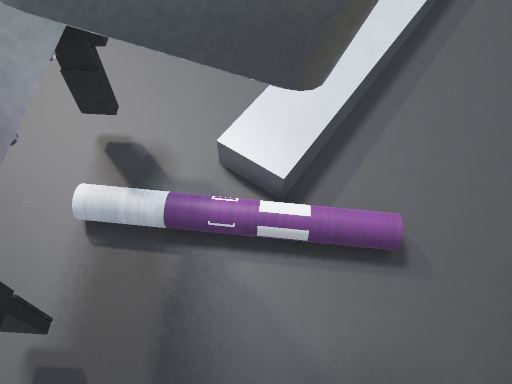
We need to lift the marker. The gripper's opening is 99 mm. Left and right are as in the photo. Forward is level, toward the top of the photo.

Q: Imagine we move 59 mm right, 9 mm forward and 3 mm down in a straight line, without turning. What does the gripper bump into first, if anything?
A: Nothing
